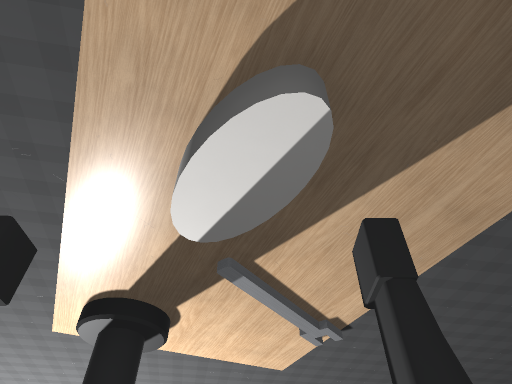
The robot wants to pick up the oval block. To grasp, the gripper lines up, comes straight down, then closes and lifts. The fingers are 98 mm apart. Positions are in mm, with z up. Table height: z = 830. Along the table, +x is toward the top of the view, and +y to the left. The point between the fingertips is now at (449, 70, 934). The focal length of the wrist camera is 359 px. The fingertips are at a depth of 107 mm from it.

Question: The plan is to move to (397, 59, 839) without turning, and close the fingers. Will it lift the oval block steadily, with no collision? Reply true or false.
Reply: true

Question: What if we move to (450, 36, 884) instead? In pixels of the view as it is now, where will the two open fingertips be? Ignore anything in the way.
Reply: (171, 131) and (421, 132)
